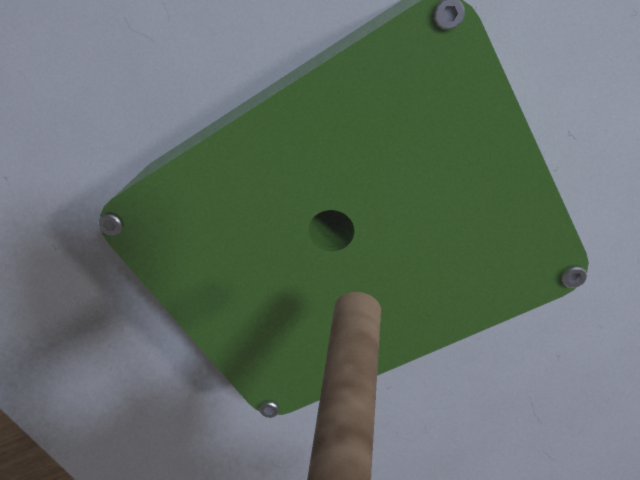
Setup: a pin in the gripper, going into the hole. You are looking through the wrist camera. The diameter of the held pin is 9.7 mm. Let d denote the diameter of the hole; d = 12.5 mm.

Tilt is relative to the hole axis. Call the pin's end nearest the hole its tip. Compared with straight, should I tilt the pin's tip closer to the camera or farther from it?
Farther from the camera.
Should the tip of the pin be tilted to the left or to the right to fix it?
The tip should be tilted to the left.
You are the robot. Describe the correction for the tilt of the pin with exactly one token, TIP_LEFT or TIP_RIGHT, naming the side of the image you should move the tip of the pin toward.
TIP_LEFT
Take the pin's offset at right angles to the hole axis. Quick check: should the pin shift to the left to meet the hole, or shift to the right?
It should shift to the left.
